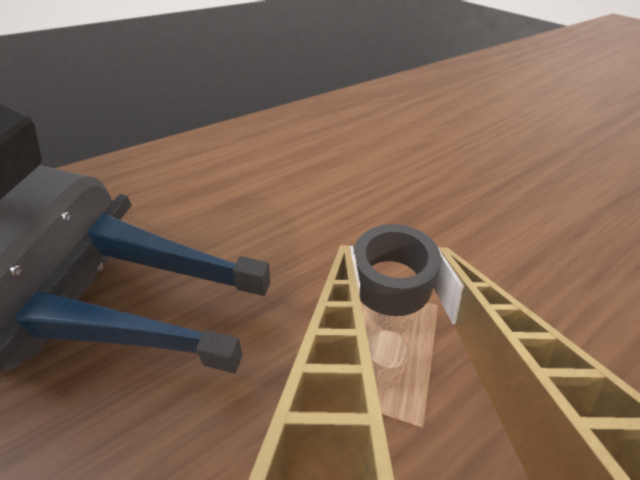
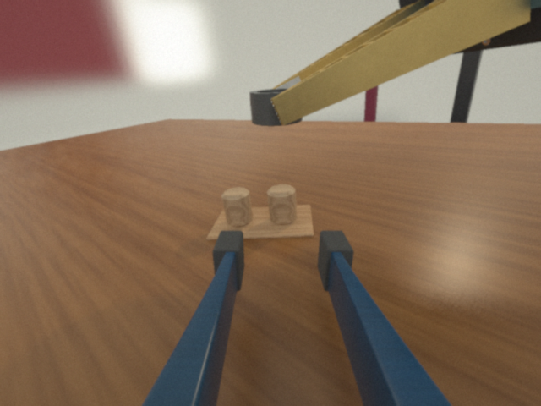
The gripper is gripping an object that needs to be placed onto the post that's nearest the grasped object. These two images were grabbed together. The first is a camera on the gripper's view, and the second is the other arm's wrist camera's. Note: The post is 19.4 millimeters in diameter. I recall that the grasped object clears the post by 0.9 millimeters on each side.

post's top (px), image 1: x=388, y=346
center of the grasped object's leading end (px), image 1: x=391, y=282
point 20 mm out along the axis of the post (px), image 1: x=395, y=320
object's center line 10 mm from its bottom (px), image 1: x=394, y=265
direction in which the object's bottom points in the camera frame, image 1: [0.04, 0.69, 0.72]
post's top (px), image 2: x=280, y=188
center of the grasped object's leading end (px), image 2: x=277, y=121
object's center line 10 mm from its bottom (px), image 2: x=276, y=102
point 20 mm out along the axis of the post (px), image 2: x=278, y=159
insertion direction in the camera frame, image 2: [0.10, 0.90, 0.43]
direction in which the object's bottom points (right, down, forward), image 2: [0.05, 0.88, 0.47]
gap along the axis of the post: 44.5 mm
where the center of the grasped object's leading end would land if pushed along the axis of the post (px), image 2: x=283, y=191
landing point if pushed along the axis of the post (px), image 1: x=377, y=346

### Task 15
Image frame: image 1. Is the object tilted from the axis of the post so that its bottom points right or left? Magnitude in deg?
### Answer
2 degrees right

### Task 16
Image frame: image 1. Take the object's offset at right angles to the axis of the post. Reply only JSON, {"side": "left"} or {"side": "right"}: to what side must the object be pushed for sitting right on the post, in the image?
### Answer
{"side": "right"}

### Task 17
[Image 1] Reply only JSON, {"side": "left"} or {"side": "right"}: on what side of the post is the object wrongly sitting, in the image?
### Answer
{"side": "left"}
